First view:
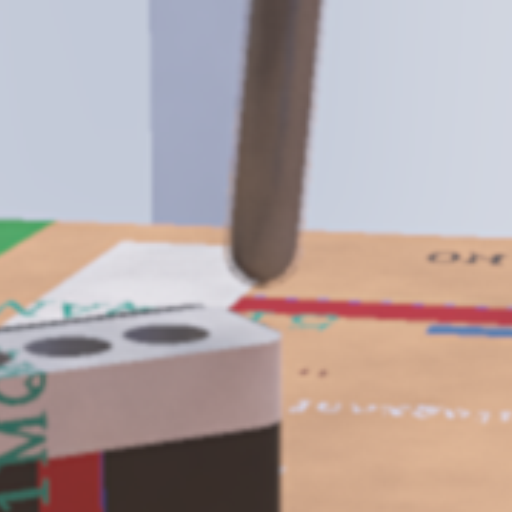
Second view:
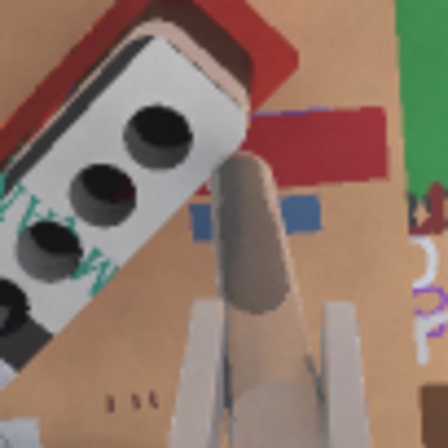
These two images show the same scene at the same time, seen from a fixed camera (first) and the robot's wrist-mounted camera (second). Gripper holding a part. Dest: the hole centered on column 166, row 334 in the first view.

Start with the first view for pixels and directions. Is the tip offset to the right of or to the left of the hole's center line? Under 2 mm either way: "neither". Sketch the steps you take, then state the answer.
Tip at (259, 286), hole at (166, 334)
Gap along the axis ≈ 9.6 mm
Pushed straight in, it lands at (259, 347)
Its miss has a component of 93.2 px to the right
Scale that way ≈ 6.35 px/mm
Offset = 93.2 / 6.35 = 14.7 mm
=> right

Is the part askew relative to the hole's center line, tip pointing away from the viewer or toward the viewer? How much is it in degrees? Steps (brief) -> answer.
If it were straight, the part would be seen about 78° from end-on
It's seen about 76° from end-on
Its rear end leans 78 - 76 = 2° toward the viewer, so its tip points away from the viewer
=> 2° away

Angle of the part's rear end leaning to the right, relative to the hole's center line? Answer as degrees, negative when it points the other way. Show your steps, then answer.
Tip at (259, 286)
30 mm back along its center line: (277, 92)
If it were straight, that would be at (259, 90)
The difference has a component of 18.3 px to the right
At about 6.65 px/mm, that's 18.3 / 6.65 = 2.8 mm
Its rear end leans asin(2.8 / 30) = 5° that way, so its tip points to the left
=> 5

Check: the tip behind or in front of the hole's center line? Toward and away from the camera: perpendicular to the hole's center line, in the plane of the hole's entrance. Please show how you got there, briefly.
The first view: tip at (259, 286), hole at (166, 334)
The second view: tip at (239, 172), hole at (158, 138)
Let g be the gap along the axis, d the offset away from the first view's camera, and s the offset to the right in the first view
s ≈ 14.7 mm
In the first view it looks 7.1 mm out along the axis: 0.97 g + 0.23 d = 7.1
In the second view it looks 1.1 mm out along the axis: 0.34 g - 0.72 d - 0.61 s = 1.1
Solving: g = 9.6 mm, d = -9.5 mm
=> in front
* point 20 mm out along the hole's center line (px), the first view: (164, 209)
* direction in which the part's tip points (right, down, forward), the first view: [-0.07, 0.93, 0.36]
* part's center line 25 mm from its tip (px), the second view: (247, 221)
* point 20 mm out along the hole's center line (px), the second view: (145, 172)
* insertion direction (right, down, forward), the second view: [-0.02, -0.27, 0.96]
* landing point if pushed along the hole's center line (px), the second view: (241, 155)
